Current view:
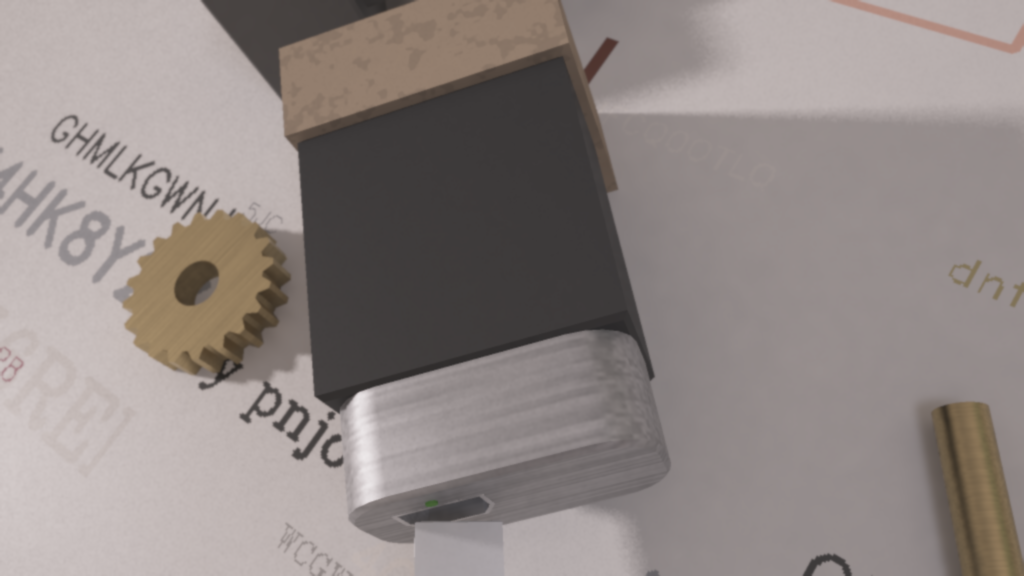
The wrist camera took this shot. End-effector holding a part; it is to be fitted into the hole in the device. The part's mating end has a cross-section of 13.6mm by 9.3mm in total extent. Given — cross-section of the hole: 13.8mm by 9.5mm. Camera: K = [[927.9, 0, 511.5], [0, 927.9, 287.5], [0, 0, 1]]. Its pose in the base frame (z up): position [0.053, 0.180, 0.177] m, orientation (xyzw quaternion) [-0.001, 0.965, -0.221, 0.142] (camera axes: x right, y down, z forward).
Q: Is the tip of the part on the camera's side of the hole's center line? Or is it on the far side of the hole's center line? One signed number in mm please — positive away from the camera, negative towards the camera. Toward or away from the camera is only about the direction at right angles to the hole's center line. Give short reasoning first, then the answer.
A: Tip at (457, 528), hole at (447, 513)
Gap along the axis ≈ 2.7 mm
Pushed straight in, it lands at (455, 511)
Its miss has a component of 0.1 px away from the camera
Scale that way ≈ 1.74 px/mm
Offset = 0.1 / 1.74 = 0.1 mm
Answer: 0.1
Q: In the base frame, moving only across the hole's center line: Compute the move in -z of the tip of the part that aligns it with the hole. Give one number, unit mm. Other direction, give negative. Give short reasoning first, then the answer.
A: Move right ≈ -1.2 mm, along [-0.93, -0.22, -0.30]
Move away from the camera ≈ -0.1 mm, along [0.29, 0.07, -0.95]
z: -1.2 × -0.3 + -0.1 × -0.95 = 0.5 mm
Answer: -0.5
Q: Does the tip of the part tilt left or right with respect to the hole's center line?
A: Right
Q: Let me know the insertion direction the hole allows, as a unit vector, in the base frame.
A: [0.24, -0.97, 0.00]
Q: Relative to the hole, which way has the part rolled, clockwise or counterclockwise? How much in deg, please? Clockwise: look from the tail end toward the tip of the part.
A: Clockwise, 22°
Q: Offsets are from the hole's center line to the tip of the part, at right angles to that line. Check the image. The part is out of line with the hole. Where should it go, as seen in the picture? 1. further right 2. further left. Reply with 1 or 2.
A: 2
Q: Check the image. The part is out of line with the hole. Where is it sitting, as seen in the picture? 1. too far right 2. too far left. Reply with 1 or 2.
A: 1
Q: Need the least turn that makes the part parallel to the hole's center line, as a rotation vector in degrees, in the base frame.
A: [-2, -1, 7]
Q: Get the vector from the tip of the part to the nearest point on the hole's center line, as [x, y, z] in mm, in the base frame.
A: [1.1, 0.3, 0.4]
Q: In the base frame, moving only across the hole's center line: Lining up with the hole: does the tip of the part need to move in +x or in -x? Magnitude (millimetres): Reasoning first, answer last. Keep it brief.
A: Move right ≈ -1.2 mm, along [-0.93, -0.22, -0.30]
Move away from the camera ≈ -0.1 mm, along [0.29, 0.07, -0.95]
x: -1.2 × -0.93 + -0.1 × 0.29 = 1.1 mm
Answer: +x, 1.1 mm
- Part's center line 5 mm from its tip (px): (457, 560)
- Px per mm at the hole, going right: 6.3
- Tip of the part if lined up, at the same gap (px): (450, 529)
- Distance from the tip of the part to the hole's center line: 1.2 mm
